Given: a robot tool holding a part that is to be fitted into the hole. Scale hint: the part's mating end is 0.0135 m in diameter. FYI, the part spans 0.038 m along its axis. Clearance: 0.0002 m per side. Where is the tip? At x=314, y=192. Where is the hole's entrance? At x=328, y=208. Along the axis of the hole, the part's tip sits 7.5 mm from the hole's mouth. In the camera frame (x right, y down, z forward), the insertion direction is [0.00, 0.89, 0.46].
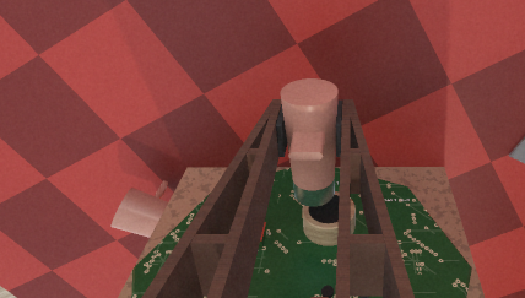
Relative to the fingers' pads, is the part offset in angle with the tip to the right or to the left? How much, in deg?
0°
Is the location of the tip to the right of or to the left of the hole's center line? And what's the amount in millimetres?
Left, 5 mm
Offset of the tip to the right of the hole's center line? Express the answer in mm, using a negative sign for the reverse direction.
-5
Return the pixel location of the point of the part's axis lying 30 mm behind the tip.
x=310, y=115
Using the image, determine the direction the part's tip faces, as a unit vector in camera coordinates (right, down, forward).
[0.00, 0.89, 0.46]
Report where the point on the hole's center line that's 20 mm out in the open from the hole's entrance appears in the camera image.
x=327, y=161
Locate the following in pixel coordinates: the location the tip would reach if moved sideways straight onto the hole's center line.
x=328, y=191
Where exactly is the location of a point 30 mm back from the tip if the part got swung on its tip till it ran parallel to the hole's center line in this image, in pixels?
x=310, y=115
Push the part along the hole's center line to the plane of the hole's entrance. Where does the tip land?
x=315, y=209
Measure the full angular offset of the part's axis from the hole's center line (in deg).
0°
